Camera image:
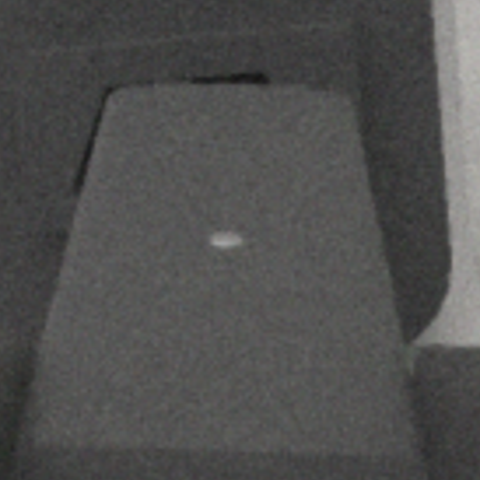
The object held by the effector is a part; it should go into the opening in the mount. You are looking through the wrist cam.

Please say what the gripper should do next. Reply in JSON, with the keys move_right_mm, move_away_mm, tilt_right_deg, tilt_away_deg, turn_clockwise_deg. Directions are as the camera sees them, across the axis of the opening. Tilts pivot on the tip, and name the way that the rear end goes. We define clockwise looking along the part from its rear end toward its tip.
{"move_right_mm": -3.3, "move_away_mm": 0.6, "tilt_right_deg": 0, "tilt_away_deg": 0, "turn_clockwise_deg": -7}

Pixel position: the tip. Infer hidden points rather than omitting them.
(228, 127)

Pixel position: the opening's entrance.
(190, 131)

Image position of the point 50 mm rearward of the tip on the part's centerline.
(222, 366)

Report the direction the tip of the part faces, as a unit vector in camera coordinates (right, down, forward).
[0.03, -0.21, 0.98]

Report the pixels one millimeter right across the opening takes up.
11.3

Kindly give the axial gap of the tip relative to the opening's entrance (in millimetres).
0.2 mm

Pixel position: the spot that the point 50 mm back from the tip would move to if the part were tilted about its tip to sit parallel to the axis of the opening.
(225, 364)

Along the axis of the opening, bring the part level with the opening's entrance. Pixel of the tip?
(229, 126)
